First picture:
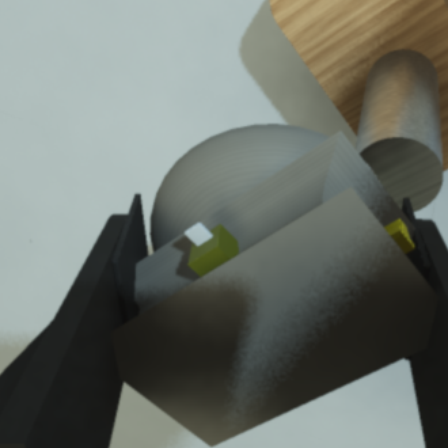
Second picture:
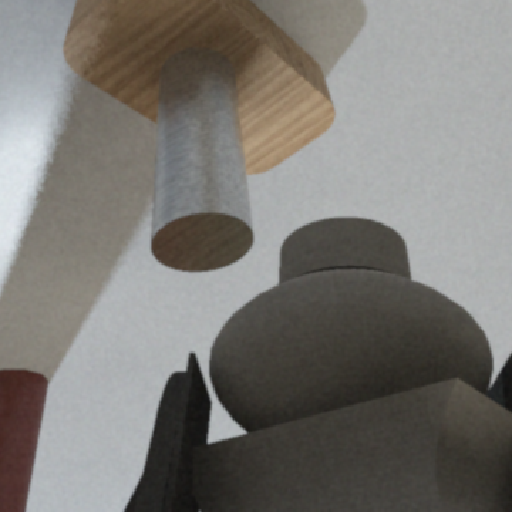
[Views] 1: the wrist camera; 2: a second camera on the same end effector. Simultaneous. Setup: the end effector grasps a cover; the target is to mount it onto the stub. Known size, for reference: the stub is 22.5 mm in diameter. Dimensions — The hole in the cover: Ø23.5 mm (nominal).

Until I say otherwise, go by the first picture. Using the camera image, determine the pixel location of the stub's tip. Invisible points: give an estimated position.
(396, 177)
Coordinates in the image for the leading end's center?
(271, 179)
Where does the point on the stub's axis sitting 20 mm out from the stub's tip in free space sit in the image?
(393, 224)
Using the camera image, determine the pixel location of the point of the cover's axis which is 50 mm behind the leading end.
(269, 322)
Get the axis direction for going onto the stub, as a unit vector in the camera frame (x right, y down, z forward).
[0.20, -0.59, 0.78]
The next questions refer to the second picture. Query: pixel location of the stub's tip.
(203, 244)
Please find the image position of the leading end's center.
(343, 252)
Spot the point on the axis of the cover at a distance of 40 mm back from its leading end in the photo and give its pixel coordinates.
(355, 475)
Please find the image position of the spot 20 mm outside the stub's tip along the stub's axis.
(206, 333)
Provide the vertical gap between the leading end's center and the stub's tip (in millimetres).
8 mm
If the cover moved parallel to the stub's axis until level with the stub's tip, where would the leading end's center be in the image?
(335, 224)
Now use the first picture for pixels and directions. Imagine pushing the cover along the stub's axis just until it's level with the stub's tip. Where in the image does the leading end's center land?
(277, 163)
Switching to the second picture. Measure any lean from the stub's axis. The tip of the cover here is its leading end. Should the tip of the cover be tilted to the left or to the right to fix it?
The tip should be tilted to the left.
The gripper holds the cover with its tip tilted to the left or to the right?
The tip is tilted to the right.
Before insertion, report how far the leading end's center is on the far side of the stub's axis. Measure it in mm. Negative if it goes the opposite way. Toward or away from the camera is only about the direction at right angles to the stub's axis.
1
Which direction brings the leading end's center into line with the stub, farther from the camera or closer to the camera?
closer
